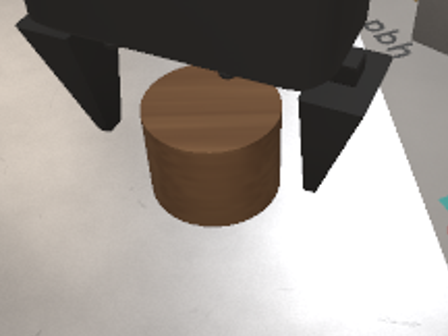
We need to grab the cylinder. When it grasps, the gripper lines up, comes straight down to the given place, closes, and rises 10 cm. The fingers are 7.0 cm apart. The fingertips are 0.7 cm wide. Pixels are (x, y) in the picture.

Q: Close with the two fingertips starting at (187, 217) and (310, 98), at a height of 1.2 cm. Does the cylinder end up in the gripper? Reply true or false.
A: true
